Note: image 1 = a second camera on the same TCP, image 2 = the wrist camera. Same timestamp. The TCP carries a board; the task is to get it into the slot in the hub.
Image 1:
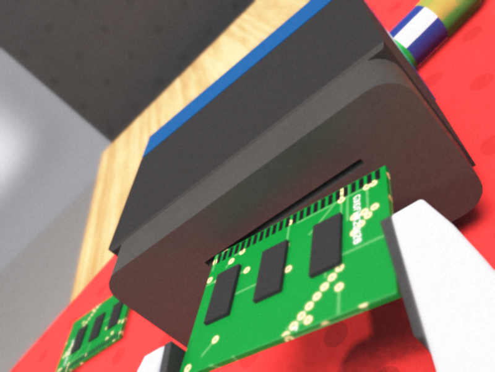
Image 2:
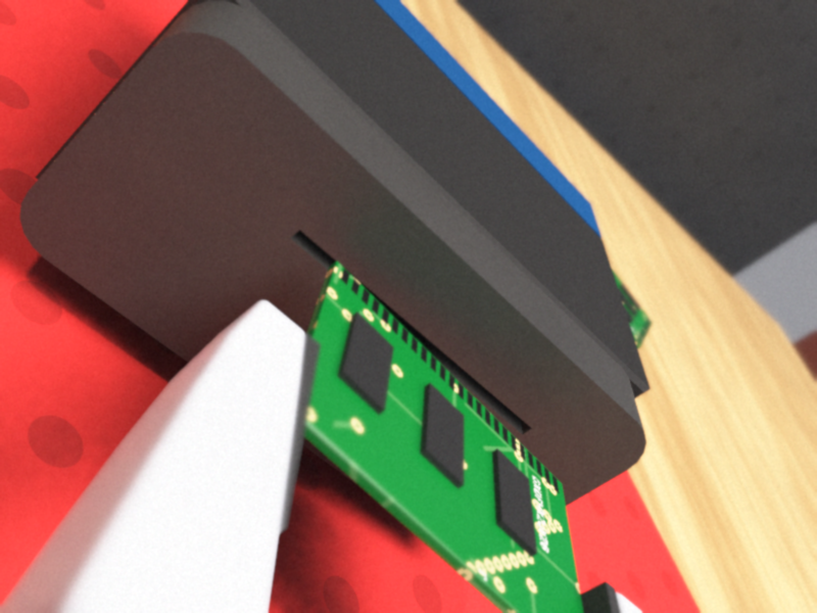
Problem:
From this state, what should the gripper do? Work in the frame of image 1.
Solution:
Tilt the board's back end 8° right, pivoting on its leading end. Move the board 4 mm left and 4 mm to the far side. Then push it straight in.
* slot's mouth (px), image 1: (278, 216)
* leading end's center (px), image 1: (294, 216)
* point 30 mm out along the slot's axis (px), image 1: (282, 308)
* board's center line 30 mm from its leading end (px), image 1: (279, 316)
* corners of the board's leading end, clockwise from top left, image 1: (216, 254), (382, 165), (386, 171), (221, 258)
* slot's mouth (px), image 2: (420, 340)
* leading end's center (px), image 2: (452, 381)
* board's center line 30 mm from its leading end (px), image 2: (449, 519)
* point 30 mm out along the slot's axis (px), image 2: (416, 489)
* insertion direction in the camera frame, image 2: [0.03, -0.57, 0.82]
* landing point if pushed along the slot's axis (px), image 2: (451, 356)
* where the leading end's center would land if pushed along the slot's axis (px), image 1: (292, 202)
